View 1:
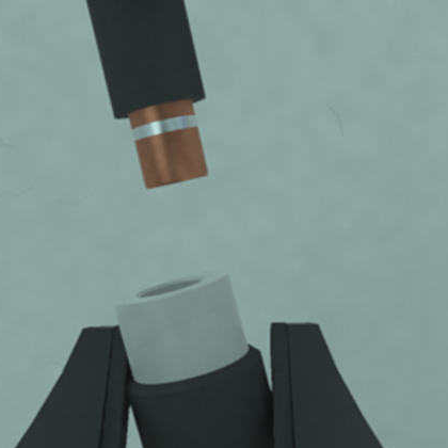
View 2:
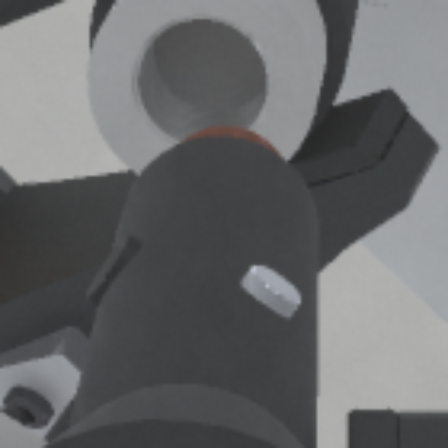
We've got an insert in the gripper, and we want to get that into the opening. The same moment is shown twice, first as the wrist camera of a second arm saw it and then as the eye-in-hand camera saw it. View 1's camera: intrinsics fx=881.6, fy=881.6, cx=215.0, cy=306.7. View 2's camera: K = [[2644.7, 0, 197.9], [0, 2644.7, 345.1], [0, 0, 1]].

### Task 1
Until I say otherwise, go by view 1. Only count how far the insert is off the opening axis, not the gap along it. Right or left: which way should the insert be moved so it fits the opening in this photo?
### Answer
left
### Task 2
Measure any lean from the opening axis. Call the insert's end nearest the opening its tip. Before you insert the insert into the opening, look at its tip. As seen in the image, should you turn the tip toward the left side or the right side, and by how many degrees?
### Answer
The right side, 2 degrees
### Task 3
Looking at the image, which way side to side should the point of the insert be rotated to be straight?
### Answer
Right
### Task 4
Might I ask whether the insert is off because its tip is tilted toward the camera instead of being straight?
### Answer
Yes
